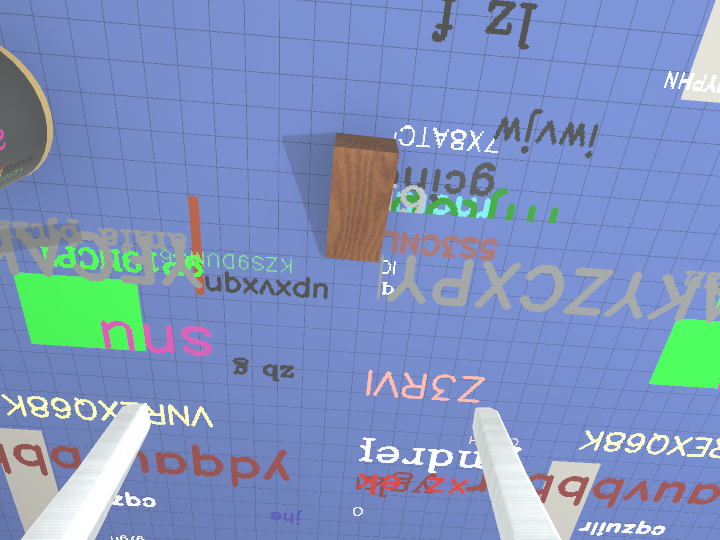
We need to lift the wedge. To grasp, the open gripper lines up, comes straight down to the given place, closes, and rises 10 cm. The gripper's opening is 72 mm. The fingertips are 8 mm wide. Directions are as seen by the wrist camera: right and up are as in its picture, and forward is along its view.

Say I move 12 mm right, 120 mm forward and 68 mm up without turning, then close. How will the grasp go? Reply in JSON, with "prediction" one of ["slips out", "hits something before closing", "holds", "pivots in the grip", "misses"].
{"prediction": "holds"}

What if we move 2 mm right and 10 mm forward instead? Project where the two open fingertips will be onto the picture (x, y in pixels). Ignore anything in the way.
[174, 402] and [472, 405]

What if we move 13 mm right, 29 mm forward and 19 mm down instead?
[237, 451] and [495, 454]

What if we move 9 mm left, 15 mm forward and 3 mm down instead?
[138, 409] and [425, 412]

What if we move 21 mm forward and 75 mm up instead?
[182, 104] and [455, 108]

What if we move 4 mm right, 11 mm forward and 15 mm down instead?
[183, 464] and [480, 467]

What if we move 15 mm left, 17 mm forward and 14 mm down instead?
[119, 450] and [401, 453]

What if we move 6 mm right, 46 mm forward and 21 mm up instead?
[228, 306] and [460, 309]
